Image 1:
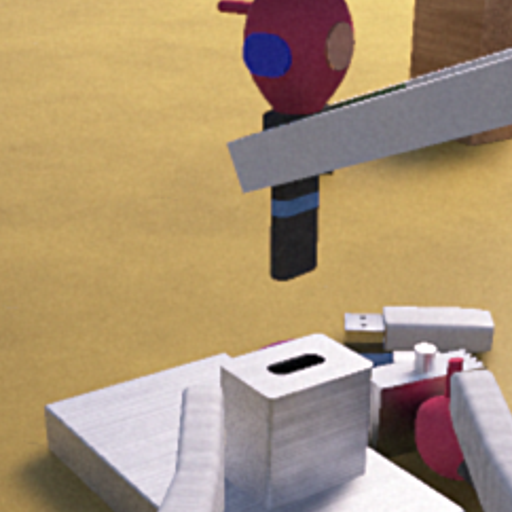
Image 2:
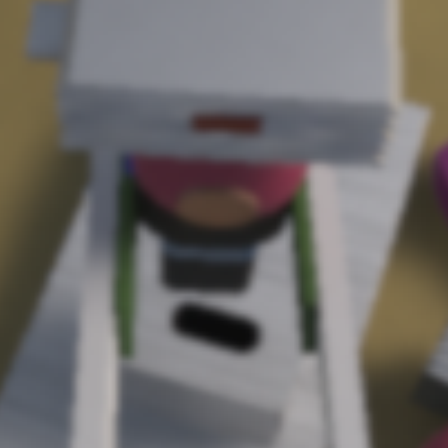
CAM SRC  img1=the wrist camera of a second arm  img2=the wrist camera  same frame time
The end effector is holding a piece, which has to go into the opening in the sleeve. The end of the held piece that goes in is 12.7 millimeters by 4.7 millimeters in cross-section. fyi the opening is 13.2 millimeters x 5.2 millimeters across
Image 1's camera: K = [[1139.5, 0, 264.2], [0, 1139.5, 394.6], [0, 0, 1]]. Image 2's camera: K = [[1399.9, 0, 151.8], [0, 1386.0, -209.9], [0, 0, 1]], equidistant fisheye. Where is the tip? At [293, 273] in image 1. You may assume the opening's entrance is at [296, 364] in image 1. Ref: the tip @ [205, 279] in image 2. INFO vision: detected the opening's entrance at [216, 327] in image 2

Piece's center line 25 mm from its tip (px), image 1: [296, 153]
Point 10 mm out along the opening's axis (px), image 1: [297, 322]
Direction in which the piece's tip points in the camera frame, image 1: [-0.01, 0.90, 0.43]
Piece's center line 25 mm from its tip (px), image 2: [213, 206]
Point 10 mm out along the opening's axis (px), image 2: [216, 307]
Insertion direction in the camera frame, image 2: [0.03, 0.64, 0.77]
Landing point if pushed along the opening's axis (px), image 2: [205, 326]
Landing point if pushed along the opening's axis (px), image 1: [291, 366]
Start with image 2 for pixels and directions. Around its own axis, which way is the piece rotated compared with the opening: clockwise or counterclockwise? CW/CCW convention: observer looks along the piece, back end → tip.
Counterclockwise
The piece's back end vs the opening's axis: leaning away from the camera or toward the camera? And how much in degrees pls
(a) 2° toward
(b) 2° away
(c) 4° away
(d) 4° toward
b
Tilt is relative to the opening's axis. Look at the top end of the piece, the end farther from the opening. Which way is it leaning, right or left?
Right
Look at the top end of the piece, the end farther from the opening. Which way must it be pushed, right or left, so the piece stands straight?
Left
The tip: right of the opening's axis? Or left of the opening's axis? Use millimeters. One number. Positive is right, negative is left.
-1.7
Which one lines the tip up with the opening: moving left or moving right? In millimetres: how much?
1.7 mm right
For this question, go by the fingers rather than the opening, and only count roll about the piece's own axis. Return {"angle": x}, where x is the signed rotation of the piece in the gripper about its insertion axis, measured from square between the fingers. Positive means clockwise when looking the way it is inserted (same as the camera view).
{"angle": 5}
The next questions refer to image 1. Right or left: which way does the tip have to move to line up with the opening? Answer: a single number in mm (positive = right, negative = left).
+1.1
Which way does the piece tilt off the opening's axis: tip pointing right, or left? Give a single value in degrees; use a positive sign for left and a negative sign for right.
0
